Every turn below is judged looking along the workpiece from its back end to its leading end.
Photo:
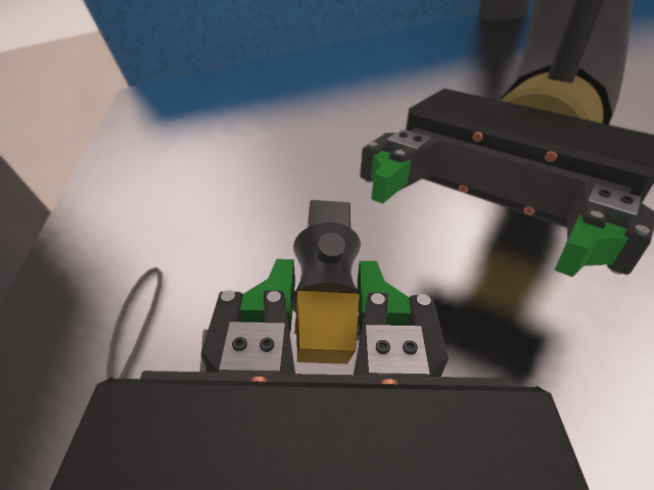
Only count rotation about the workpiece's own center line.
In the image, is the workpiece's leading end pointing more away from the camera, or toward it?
away
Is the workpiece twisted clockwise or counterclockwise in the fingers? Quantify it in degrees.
5.2 degrees clockwise
